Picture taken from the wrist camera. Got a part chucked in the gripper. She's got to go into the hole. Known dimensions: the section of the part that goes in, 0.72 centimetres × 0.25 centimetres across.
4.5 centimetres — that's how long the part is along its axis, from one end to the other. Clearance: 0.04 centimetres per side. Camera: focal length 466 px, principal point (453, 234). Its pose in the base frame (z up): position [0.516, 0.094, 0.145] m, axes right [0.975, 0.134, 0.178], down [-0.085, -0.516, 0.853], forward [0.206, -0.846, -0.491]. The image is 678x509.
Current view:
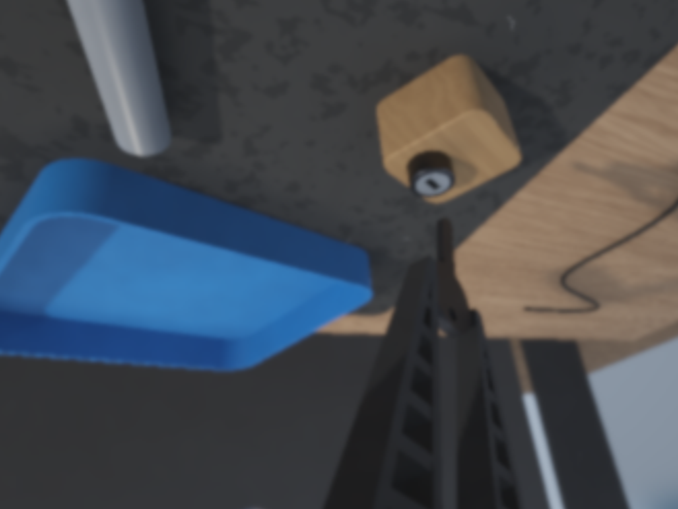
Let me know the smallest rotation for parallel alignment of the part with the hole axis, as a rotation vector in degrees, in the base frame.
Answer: [19, 11, 0]
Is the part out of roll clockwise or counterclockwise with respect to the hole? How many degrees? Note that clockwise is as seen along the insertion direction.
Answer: Unclear from this view: somewhere between 38° clockwise and 5° counterclockwise. A closer look or another angle would help.
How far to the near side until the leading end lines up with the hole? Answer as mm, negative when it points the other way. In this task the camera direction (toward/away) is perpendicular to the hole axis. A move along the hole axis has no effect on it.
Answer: -12.7
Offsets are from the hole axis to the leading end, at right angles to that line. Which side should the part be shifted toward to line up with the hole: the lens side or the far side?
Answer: the far side
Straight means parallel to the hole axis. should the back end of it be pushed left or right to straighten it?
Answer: right
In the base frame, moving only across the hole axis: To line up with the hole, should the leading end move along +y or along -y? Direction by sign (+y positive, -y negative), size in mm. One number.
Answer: -12.9
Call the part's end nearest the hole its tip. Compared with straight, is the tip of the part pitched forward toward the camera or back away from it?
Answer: The tip is pitched back away from the camera.
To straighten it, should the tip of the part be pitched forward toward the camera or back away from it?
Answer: The tip should be pitched forward toward the camera.
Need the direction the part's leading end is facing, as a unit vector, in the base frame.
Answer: [0.19, -0.32, -0.93]
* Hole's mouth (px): (432, 184)
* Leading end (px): (445, 221)
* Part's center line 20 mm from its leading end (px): (446, 262)
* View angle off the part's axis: 38°
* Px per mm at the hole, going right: 2.6
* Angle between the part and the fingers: 0°
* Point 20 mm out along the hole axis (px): (441, 228)
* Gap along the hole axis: 25.1 mm
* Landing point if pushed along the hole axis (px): (434, 162)
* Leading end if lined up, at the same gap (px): (443, 240)
